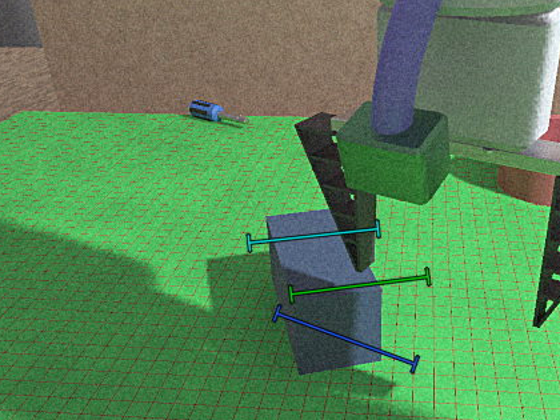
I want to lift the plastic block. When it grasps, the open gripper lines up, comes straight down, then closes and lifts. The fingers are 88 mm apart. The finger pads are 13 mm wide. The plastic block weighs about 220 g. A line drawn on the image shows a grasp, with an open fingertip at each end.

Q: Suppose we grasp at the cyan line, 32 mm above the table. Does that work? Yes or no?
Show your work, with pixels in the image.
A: Open fingertips: (249, 242) and (377, 228)
Way in: clear.
The fingers overlap it by 18 mm from their tips.
Width at the pads: 48 mm
Once gripped, the pads press on it head-on.
Weight: about 220 g
Center of mass: (319, 284), 51 mm horizontally from the middle of where it's gripped
The pads can hold that.
Answer: Yes
